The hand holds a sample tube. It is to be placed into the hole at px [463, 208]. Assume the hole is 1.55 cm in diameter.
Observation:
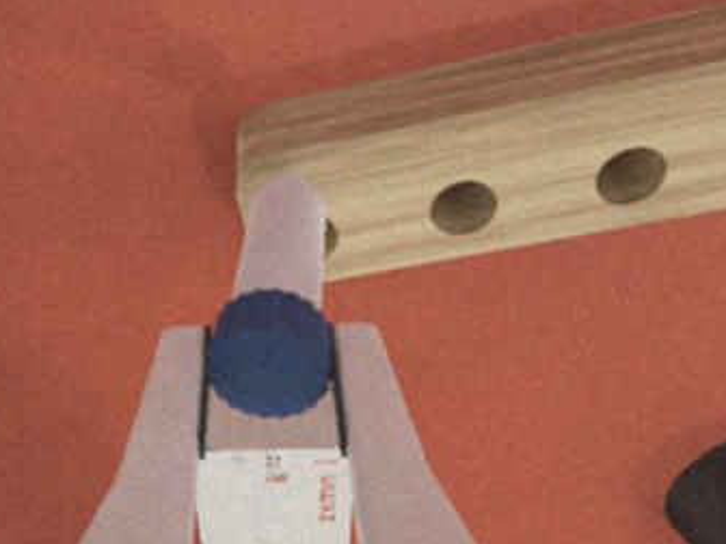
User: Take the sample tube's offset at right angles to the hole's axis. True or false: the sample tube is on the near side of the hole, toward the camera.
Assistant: True
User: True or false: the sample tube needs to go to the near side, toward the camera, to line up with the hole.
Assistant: False
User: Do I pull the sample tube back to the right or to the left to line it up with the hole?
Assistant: right
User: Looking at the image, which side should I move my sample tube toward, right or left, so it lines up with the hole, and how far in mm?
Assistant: Right, 34.6 mm
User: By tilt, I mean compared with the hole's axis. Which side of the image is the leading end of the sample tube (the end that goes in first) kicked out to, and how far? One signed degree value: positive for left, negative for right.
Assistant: -5.4°
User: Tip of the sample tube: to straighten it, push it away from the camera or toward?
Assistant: Toward
